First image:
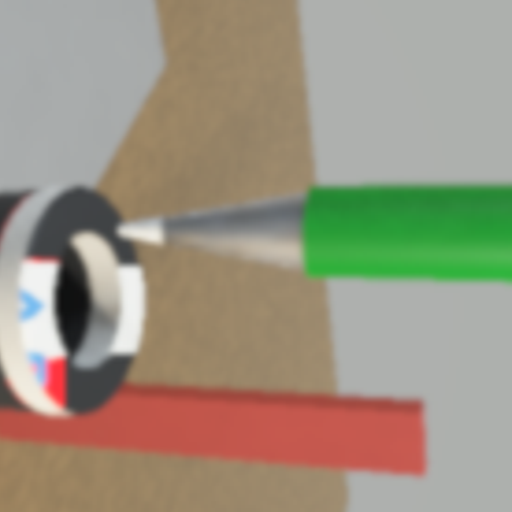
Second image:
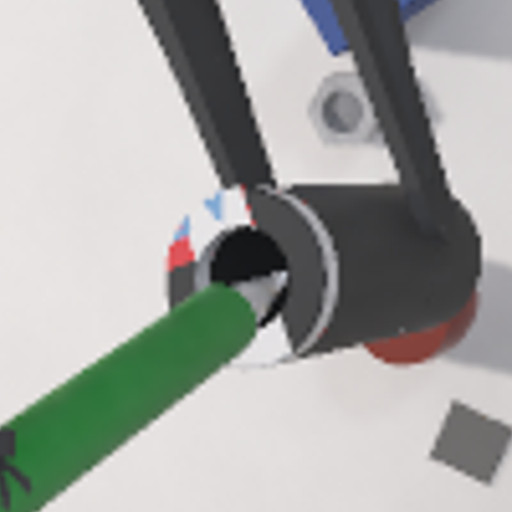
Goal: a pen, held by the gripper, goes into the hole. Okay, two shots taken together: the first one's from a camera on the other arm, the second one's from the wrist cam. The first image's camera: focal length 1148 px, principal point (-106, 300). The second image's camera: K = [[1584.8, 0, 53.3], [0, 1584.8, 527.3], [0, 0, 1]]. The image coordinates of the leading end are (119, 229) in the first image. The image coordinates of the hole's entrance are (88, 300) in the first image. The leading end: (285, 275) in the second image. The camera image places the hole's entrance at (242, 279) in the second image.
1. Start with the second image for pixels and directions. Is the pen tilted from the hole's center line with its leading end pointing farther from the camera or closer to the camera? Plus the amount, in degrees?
Farther, 1°
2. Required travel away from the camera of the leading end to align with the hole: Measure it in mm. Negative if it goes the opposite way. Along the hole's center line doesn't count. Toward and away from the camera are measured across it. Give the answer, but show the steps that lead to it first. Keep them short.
The second image: leading end at (285, 275), hole at (242, 279)
The first image: leading end at (119, 229), hole at (88, 300)
Let g be the gap along the axis, d the offset away from the second image's camera, and s the offset downward in the second image
s ≈ 0.1 mm
In the second image it looks -4.9 mm out along the axis: 0.47 g + 0.88 d = -4.9
In the first image it looks 2.9 mm out along the axis: 0.86 g - 0.11 d + 0.51 s = 2.9
Solving: g = 2.4 mm, d = -6.9 mm
=> 6.9
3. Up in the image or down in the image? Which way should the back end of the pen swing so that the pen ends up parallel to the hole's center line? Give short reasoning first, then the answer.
Leading end at (285, 275)
50 mm back along its center line: (67, 433)
If it were straight, that would be at (37, 308)
The difference has a component of 128.4 px down in the image
At about 11.11 px/mm, that's 128.4 / 11.11 = 11.6 mm
Its back end leans asin(11.6 / 50) = 13° that way, so its leading end points up in the image
=> Up
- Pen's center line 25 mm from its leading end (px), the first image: (412, 232)
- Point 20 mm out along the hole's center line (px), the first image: (299, 300)
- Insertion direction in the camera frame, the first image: [-0.76, 0.00, 0.65]
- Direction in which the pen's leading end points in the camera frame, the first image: [-0.89, -0.04, 0.46]
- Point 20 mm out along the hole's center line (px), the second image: (156, 291)
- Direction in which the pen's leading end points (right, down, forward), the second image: [0.51, -0.41, 0.76]
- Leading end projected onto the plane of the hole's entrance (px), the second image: (294, 274)
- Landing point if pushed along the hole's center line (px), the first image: (97, 230)
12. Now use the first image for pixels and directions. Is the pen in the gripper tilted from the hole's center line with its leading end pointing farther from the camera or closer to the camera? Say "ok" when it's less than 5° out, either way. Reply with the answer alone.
Closer
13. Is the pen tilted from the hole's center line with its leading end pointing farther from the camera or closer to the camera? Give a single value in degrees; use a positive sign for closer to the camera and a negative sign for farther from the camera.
13
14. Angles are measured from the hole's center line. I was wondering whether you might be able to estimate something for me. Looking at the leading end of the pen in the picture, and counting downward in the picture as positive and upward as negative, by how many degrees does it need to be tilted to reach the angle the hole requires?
+3°
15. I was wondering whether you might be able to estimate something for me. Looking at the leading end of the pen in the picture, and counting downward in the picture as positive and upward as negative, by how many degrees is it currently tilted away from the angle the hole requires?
-3°
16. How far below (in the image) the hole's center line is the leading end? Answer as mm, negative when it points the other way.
-6.6
